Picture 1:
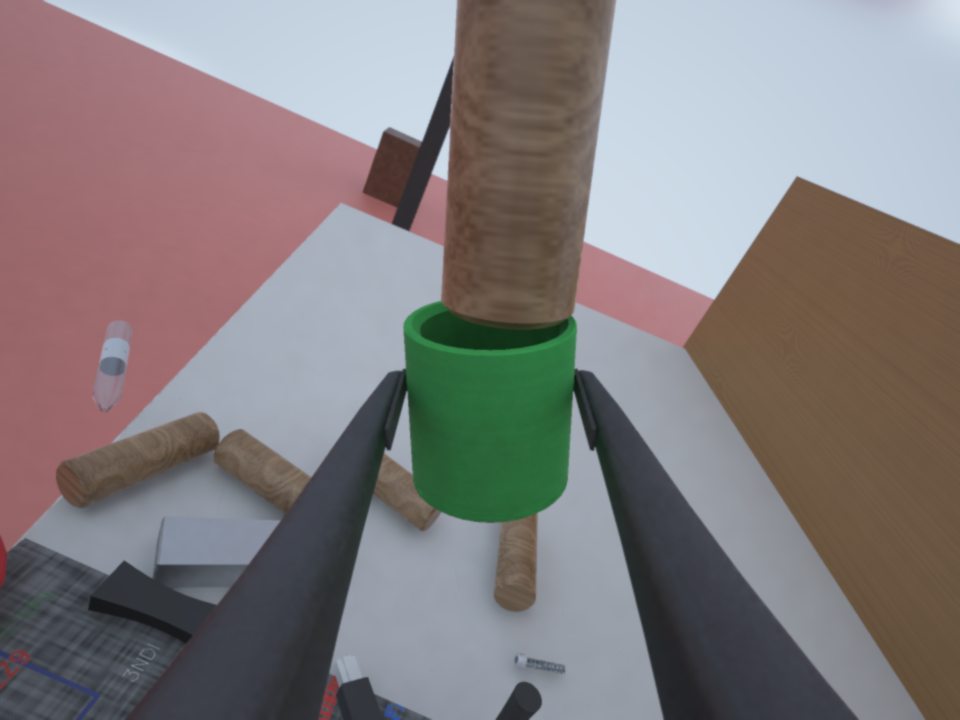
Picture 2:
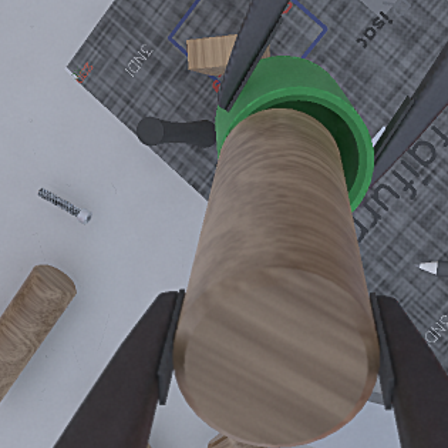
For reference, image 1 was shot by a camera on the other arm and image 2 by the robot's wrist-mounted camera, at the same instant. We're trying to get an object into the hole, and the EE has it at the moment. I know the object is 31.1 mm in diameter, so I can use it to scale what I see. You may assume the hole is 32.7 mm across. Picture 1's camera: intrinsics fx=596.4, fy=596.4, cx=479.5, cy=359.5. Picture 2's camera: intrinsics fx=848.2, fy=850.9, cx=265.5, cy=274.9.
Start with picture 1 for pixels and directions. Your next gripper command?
Swing the object's back end 5° left and 3° toward the camera, pivoting on its tip. Shift the object 0.0039 m left and 0.0023 m toward the camera. Then guide it straight in.
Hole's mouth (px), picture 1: (489, 320)
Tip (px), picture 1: (506, 311)
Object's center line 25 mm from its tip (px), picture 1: (516, 201)
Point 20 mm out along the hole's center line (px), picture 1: (489, 233)
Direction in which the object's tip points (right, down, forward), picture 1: [-0.07, 0.93, 0.35]
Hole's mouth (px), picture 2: (296, 165)
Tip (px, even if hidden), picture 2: (279, 167)
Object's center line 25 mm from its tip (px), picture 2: (279, 200)
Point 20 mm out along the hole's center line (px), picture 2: (306, 191)
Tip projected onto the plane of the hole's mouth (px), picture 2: (279, 165)
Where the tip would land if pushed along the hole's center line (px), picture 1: (506, 317)
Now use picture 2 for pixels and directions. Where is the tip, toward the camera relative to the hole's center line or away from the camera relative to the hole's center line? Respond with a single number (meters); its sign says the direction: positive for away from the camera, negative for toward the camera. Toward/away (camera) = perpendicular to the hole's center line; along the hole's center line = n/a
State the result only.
-0.0015
